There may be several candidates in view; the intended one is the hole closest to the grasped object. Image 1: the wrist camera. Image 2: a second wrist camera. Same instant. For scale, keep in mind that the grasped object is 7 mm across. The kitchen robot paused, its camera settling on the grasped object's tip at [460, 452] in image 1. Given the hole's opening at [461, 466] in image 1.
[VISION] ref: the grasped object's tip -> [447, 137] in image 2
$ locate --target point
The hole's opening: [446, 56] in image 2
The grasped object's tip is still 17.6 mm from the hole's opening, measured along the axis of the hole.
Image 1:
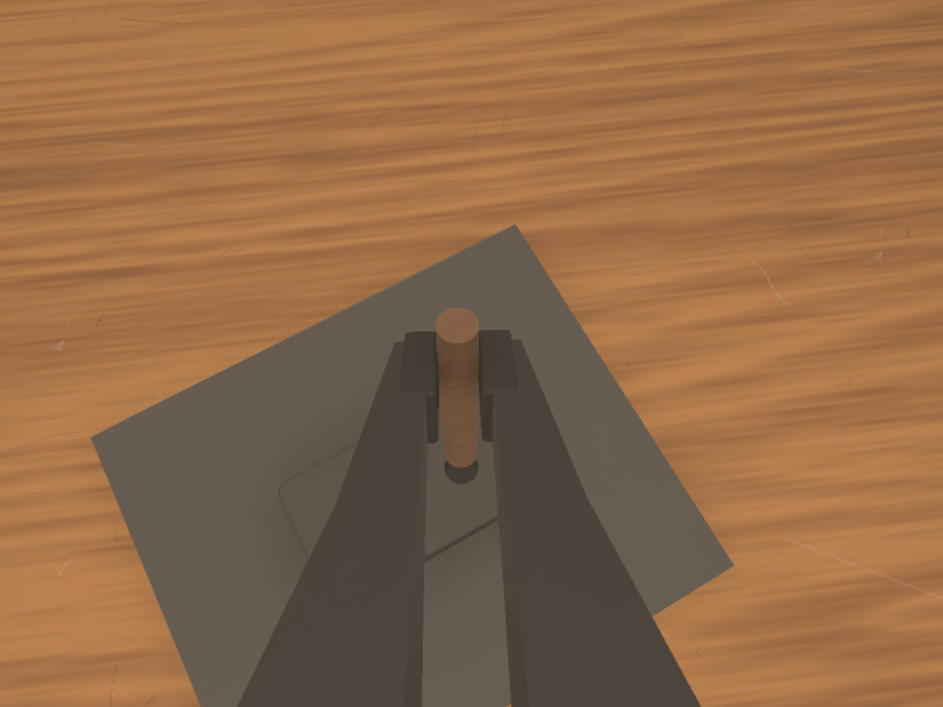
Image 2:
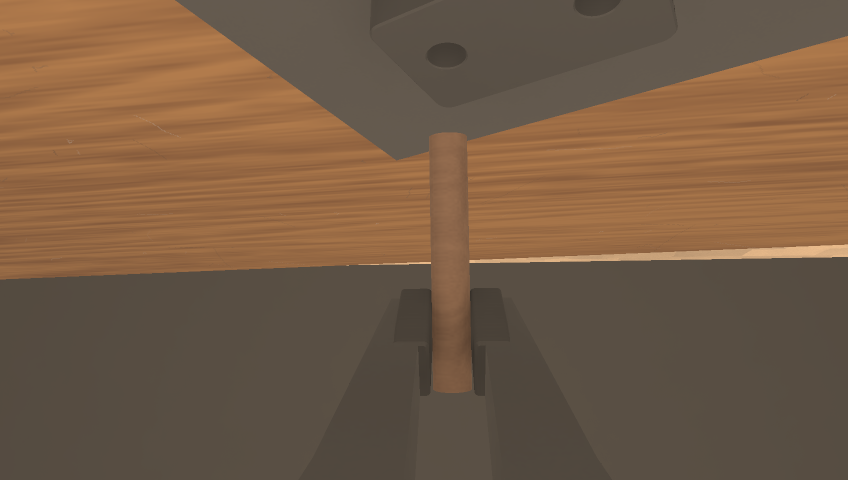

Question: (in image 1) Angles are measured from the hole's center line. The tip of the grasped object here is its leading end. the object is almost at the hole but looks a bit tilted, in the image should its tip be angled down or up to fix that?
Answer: its tip should be angled up.
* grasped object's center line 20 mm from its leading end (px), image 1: [459, 405]
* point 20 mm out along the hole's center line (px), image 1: [460, 450]
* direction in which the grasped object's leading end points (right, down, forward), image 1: [0.00, 0.55, 0.83]
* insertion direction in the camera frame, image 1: [-0.01, 0.31, 0.95]
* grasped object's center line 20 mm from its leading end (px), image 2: [449, 245]
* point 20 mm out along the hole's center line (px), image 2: [448, 148]
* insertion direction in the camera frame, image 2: [0.00, -0.95, 0.32]
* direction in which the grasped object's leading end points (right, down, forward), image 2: [-0.02, -1.00, 0.06]
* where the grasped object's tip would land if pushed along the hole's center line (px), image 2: [446, 56]
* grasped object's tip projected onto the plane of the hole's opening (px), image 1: [461, 466]
